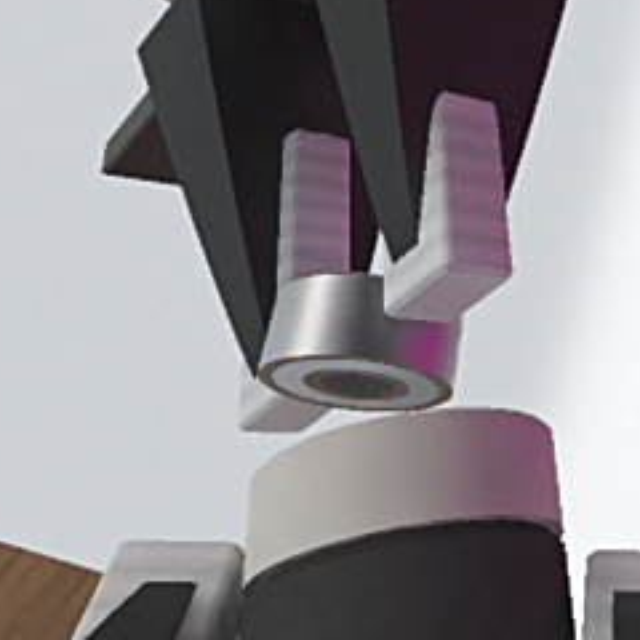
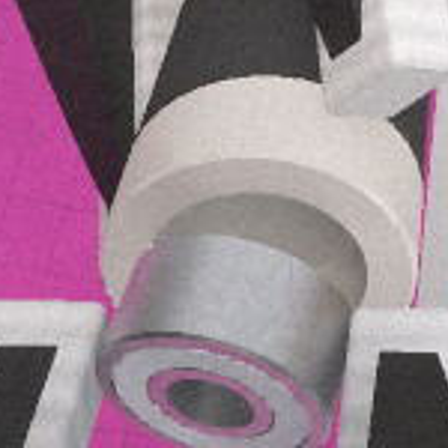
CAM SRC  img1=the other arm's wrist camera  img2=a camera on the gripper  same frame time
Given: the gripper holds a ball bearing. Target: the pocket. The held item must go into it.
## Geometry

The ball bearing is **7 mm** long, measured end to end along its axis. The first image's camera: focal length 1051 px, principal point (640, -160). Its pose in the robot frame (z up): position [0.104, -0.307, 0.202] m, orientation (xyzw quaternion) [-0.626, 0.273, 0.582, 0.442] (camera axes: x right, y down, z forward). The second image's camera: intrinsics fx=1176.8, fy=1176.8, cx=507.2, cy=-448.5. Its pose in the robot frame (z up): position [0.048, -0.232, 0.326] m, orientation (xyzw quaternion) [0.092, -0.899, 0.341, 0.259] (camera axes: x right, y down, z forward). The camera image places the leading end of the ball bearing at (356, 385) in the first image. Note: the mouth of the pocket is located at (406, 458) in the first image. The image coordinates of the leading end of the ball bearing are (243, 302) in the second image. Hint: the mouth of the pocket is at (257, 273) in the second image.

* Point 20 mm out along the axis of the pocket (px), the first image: (399, 247)
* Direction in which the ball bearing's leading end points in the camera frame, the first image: [-0.04, 0.73, -0.68]
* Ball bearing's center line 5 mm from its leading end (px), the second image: (220, 371)
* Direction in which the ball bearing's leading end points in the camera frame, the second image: [0.15, -0.49, 0.86]
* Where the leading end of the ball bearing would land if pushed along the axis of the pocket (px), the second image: (258, 232)
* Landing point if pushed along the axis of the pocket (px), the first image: (356, 459)
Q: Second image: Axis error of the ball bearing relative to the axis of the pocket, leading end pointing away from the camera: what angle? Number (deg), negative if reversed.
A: -11
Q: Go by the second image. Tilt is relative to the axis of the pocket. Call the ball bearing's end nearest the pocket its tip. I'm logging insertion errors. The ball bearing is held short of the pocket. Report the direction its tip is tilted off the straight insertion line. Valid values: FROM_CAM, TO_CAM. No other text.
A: TO_CAM
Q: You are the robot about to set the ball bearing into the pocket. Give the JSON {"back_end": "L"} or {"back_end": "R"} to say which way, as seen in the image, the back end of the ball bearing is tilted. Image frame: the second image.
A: {"back_end": "L"}
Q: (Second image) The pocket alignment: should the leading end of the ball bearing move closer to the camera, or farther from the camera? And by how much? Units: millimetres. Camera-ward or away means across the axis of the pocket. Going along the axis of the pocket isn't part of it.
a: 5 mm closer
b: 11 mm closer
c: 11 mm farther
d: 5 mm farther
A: d
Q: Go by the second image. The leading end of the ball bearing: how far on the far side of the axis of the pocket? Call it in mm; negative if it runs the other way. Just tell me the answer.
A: -5
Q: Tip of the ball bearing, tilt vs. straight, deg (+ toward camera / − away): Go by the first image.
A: -3°
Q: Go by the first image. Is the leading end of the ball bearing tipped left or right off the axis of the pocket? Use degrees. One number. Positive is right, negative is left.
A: -12
